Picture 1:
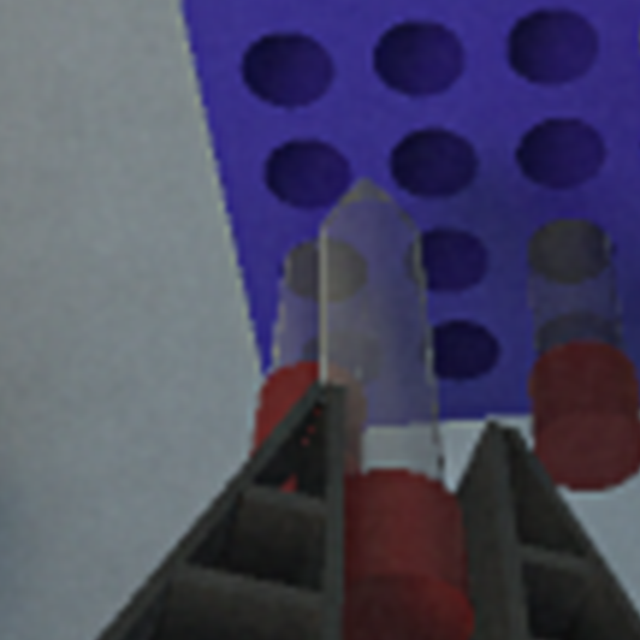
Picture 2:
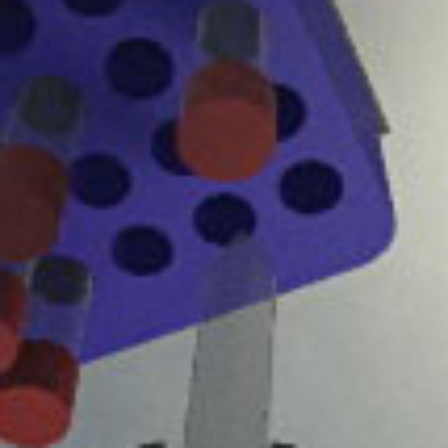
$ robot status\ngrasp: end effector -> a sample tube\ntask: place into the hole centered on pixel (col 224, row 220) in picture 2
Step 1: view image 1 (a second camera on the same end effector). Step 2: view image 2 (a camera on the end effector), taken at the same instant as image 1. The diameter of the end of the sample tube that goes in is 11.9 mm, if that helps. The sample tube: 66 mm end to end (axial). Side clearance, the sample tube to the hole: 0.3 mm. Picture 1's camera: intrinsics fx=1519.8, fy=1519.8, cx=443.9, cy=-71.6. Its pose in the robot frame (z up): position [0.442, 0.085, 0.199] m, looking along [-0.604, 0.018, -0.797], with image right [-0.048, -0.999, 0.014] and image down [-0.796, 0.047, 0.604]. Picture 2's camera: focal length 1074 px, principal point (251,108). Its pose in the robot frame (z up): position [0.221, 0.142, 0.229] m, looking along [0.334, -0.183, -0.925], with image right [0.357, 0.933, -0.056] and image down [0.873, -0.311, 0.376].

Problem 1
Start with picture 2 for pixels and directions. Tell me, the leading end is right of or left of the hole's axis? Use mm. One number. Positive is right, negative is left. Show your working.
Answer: Leading end at (245,239), hole at (224,220)
Gap along the axis ≈ 18.2 mm
Pushed straight in, it lands at (245,181)
Its miss has a component of 19.9 px right
Scale that way ≈ 5.3 px/mm
Offset = 19.9 / 5.3 = 3.8 mm
Answer: 3.8

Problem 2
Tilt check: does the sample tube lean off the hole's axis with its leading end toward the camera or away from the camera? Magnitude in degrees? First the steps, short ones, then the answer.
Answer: If it were straight, the sample tube would be seen about 36° from end-on
It's seen about 42° from end-on
Its tail end leans 42 - 36 = 6° away from the camera, so its leading end points toward the camera
Answer: 6 deg toward

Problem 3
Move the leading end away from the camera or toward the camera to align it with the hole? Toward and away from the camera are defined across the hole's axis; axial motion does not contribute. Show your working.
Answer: Picture 2: leading end at (245,239), hole at (224,220)
Picture 1: leading end at (365,188), hole at (419,58)
Let g be the gap along the axis, d the offset away from picture 2's camera, and s the offset to the right in picture 2
s ≈ 3.8 mm
In picture 2 it looks 3.1 mm out along the axis: 0.58 g + 0.82 d - 0.01 s = 3.1
In picture 1 it looks 16.3 mm out along the axis: 0.56 g - 0.79 d - 0.26 s = 16.3
Solving: g = 18.2 mm, d = -9.0 mm
Answer: away

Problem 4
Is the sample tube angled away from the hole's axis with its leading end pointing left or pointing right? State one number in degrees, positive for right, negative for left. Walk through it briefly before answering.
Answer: Leading end at (245,239)
30 mm back along its center line: (232,373)
If it were straight, that would be at (243,360)
The difference has a component of 11.3 px left
At about 6.74 px/mm, that's 11.3 / 6.74 = 1.7 mm
Its tail end leans asin(1.7 / 30) = 3° that way, so its leading end points right
Answer: 3
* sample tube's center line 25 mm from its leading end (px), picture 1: (373,320)
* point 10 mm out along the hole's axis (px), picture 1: (418,103)
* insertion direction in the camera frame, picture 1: [0.00, -0.49, 0.87]
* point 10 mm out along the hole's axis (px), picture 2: (223,251)
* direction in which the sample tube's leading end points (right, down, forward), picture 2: [0.06, -0.57, 0.82]
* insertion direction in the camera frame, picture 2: [0.00, -0.49, 0.87]
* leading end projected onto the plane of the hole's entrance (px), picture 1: (371,102)

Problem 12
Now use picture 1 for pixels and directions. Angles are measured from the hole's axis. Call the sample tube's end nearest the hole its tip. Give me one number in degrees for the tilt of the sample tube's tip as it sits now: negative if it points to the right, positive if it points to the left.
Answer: +5°
